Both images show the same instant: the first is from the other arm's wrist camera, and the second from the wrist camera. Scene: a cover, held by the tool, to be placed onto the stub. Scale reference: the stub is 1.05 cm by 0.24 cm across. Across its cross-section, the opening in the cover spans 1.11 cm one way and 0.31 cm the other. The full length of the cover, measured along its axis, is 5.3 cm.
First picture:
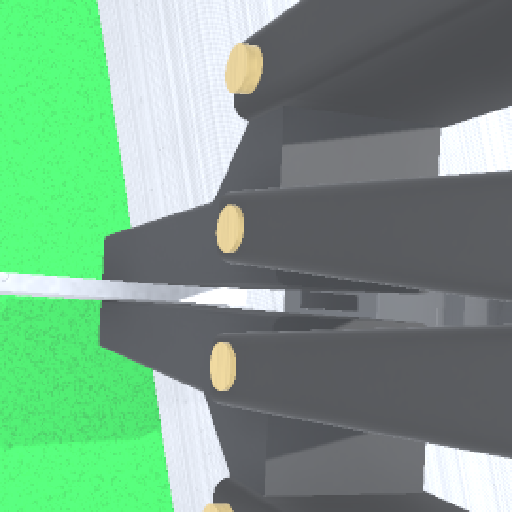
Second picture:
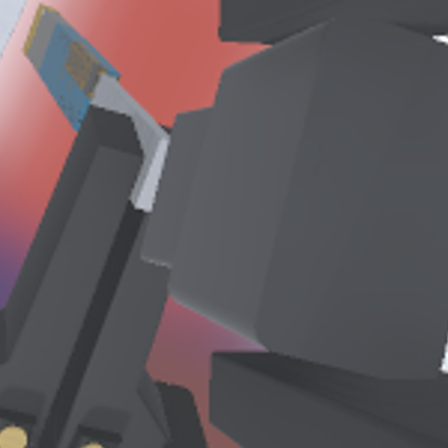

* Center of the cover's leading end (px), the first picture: (328, 300)
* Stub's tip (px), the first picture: (225, 298)
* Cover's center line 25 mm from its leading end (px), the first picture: (400, 305)
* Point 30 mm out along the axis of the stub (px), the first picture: (368, 307)
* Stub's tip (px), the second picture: (156, 175)
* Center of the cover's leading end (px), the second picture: (197, 195)
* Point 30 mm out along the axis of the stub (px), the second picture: (205, 236)
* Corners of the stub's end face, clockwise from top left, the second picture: (161, 138), (177, 143), (150, 212), (135, 206)
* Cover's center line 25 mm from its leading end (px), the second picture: (268, 197)
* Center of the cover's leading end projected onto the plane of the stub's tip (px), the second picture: (158, 151)
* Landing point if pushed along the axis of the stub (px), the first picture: (212, 292)

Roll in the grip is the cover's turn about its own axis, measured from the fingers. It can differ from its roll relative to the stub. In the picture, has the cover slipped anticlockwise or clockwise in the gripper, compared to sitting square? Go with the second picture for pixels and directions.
clockwise

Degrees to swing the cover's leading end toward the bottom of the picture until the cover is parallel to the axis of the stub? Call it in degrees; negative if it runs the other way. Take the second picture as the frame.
-14

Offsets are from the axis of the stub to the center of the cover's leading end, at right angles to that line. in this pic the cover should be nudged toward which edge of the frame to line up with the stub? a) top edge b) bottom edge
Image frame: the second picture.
b

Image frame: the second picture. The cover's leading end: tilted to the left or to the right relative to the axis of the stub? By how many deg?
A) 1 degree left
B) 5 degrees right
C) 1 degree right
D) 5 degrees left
D

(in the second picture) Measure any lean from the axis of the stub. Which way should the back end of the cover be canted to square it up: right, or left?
It should be canted left.

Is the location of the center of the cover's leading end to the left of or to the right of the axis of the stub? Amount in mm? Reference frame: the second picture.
Right, 0.3 mm

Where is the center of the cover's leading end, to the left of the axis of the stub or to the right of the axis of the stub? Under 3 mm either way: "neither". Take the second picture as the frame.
neither

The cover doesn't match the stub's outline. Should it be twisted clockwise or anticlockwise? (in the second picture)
clockwise

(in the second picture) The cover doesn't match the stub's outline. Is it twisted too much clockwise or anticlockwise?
anticlockwise

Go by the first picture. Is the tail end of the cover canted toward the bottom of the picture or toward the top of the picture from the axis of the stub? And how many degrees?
0 degrees
